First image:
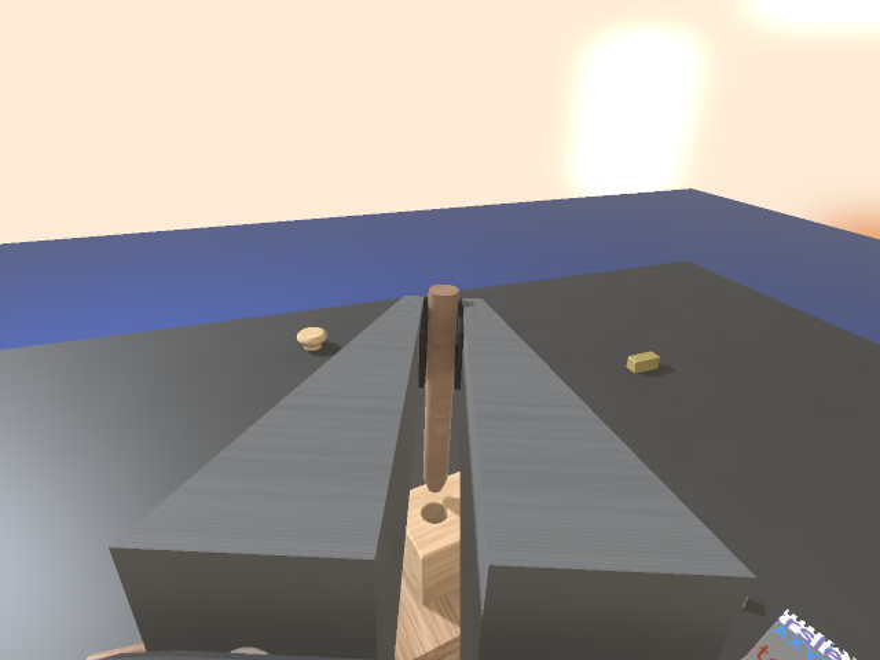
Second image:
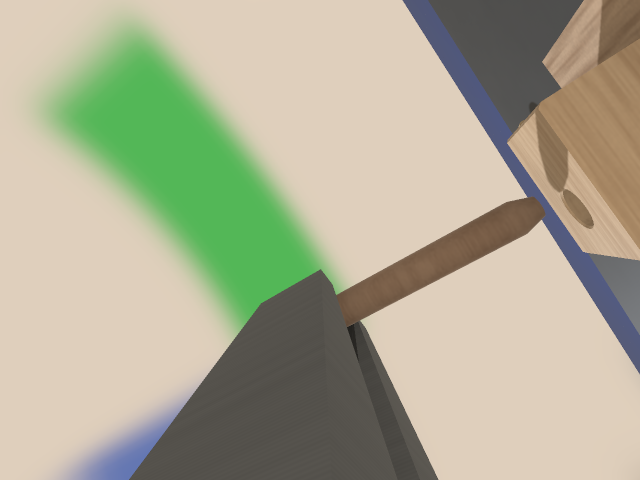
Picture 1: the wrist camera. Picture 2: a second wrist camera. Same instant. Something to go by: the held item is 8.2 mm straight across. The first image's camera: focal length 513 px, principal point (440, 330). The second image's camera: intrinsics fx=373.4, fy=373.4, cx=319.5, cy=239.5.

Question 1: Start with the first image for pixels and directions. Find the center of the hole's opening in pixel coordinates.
(435, 512)

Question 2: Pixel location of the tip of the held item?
(435, 487)

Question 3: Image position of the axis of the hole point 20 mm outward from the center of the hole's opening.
(434, 465)

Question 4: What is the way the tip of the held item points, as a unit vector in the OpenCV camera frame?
[-0.04, 0.89, 0.45]

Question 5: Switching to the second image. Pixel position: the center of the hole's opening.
(576, 208)

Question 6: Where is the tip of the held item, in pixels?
(538, 206)

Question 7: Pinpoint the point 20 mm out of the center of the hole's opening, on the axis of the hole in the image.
(481, 260)

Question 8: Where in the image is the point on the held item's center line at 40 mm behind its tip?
(376, 292)

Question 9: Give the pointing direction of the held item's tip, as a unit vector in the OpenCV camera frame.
[0.83, -0.50, -0.24]

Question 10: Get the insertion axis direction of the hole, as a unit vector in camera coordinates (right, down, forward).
[0.81, -0.52, -0.25]

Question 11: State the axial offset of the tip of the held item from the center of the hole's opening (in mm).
3.7 mm

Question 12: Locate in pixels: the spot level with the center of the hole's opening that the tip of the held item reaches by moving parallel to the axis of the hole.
(554, 196)

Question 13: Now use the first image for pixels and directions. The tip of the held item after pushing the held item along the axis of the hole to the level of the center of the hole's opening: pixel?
(435, 495)

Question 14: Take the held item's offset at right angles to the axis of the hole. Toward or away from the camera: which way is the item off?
Away from the camera

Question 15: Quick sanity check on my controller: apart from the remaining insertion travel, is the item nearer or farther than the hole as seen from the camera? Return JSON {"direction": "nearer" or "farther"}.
{"direction": "farther"}

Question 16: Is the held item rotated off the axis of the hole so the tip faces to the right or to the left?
left

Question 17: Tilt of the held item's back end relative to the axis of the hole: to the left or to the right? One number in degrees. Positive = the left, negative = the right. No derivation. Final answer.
-2

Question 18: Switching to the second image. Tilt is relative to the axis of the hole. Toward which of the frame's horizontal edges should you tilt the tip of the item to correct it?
Toward the top edge

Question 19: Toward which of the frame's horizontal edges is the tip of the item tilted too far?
Toward the bottom edge
